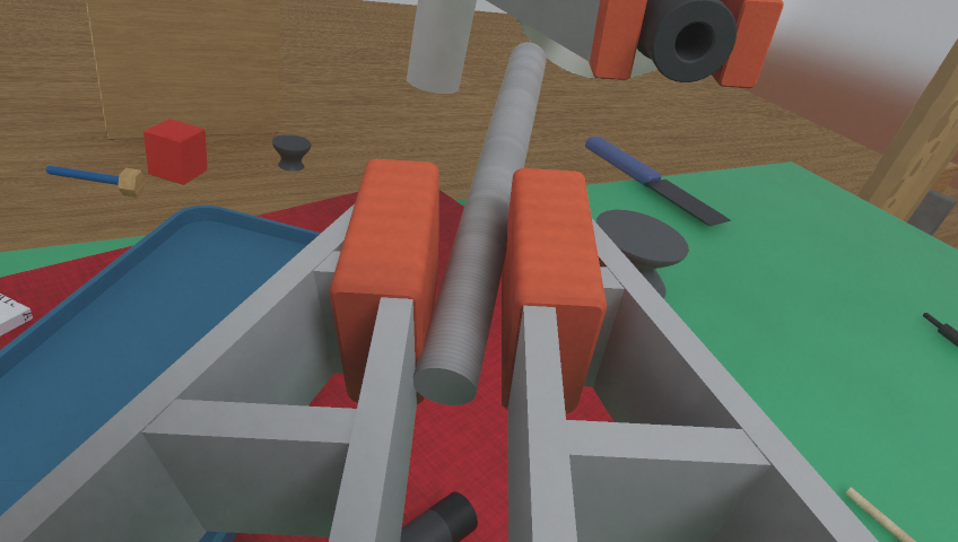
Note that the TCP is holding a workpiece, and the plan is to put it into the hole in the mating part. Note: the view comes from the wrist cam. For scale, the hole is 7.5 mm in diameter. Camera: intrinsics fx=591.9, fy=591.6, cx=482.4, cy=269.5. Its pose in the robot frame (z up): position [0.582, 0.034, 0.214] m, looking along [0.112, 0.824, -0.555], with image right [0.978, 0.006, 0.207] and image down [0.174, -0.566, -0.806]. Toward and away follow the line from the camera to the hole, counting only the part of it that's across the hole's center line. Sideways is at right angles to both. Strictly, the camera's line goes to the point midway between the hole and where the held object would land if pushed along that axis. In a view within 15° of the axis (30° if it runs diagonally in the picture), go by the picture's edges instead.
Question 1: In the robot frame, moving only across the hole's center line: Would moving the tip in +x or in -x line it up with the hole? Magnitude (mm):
34 mm +x
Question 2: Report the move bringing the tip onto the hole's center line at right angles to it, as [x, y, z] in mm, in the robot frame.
[33.9, -0.3, 5.2]
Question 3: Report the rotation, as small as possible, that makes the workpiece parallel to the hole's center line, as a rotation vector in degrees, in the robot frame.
[-9, 0, 7]
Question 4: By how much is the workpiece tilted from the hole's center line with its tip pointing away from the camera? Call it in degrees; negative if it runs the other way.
-2
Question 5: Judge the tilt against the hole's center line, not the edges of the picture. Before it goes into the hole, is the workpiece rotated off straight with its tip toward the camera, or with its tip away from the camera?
It's rotated with its tip toward the camera.
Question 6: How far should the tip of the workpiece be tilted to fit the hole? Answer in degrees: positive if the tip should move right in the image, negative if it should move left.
-12°
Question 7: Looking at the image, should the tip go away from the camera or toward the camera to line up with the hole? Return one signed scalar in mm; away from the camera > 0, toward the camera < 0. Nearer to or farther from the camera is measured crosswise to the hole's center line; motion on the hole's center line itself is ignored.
20
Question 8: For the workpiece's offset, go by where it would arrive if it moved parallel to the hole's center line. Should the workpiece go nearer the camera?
No
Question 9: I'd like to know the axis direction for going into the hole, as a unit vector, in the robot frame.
[0.00, 1.00, 0.07]
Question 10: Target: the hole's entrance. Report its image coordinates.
(694, 42)
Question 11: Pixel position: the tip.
(528, 60)
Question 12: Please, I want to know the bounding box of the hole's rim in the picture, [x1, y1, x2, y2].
[675, 23, 713, 61]
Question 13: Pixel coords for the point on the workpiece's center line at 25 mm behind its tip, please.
(508, 137)
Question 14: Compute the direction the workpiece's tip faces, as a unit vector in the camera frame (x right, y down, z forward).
[0.17, -0.71, 0.68]
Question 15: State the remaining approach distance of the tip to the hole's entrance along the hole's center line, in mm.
17 mm
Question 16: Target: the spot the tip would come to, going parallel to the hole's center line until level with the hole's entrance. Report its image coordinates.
(524, 31)
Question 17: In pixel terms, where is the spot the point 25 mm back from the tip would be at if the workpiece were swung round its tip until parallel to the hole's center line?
(535, 118)
